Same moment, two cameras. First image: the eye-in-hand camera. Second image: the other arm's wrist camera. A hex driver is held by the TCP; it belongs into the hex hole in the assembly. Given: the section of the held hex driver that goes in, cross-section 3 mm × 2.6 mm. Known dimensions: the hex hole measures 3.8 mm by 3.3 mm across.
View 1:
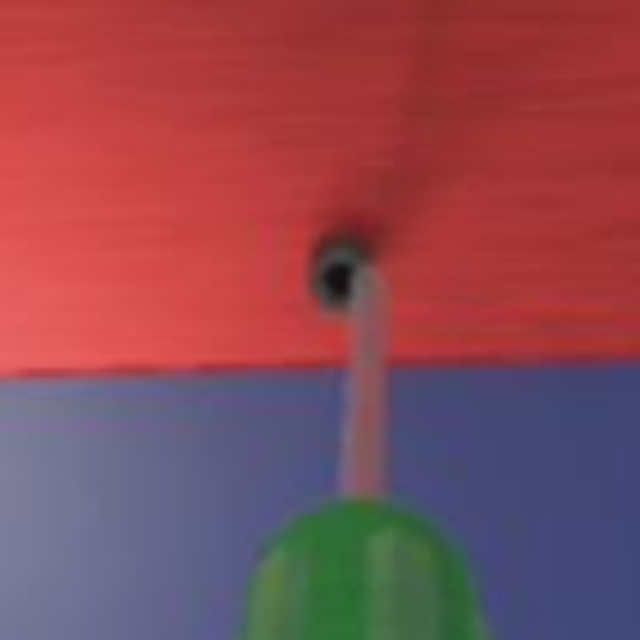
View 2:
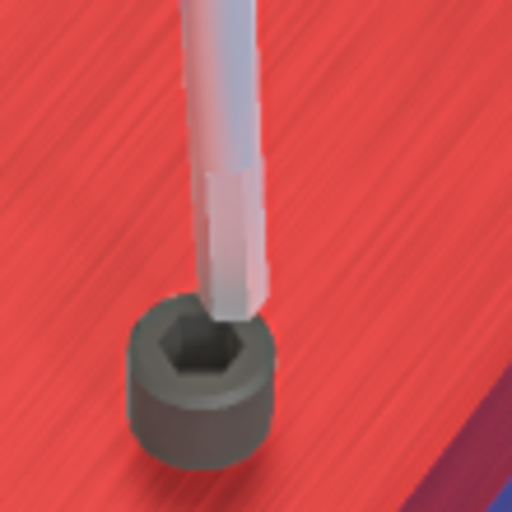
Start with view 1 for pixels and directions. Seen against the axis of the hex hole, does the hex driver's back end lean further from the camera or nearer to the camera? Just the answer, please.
Nearer

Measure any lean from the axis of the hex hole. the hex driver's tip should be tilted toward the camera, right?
yes

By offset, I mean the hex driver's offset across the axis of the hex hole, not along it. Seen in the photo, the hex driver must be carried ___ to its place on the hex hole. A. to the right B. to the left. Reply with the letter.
B

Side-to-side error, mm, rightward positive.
2.7 mm

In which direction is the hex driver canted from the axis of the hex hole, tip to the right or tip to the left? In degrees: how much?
Right, 2°
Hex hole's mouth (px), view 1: [340, 280]
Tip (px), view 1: [368, 279]
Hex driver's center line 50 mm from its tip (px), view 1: [363, 445]
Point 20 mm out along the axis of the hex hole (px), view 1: [344, 346]
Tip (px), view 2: [233, 299]
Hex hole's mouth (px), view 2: [201, 344]
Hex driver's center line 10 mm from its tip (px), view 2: [225, 146]
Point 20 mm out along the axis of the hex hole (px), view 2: [209, 24]
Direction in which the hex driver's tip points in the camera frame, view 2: [0.04, 0.47, 0.88]
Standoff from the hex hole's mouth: 0.2 mm
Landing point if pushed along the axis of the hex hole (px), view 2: [232, 302]
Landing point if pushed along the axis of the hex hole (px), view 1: [367, 278]

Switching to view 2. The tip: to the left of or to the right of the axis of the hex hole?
Right

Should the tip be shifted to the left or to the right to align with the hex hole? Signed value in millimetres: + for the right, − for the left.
-1.3
